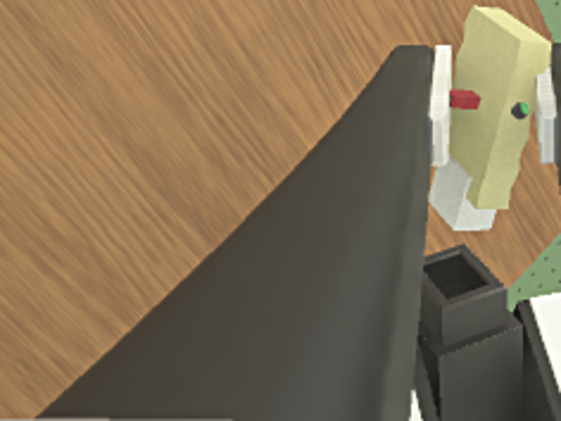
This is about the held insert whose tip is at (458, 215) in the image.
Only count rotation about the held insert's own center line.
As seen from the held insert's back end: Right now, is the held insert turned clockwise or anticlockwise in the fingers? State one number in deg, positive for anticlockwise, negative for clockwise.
+29.7

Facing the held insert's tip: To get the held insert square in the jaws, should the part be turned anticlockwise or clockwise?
anticlockwise

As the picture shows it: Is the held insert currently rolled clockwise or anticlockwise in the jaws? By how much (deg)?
anticlockwise, 29.7 degrees
